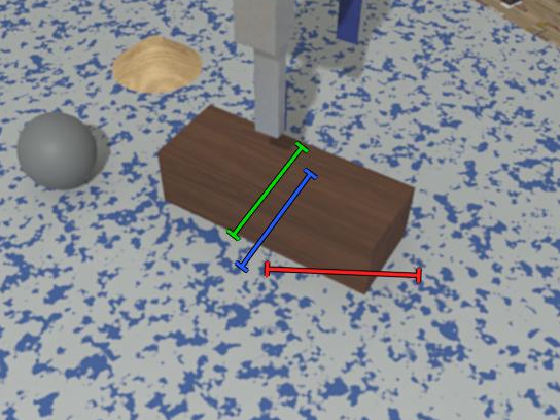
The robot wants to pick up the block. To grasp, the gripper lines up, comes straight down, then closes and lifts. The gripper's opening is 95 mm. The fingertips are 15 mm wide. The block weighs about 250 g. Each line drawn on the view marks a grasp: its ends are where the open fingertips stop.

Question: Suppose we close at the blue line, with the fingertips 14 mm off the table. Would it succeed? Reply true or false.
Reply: true
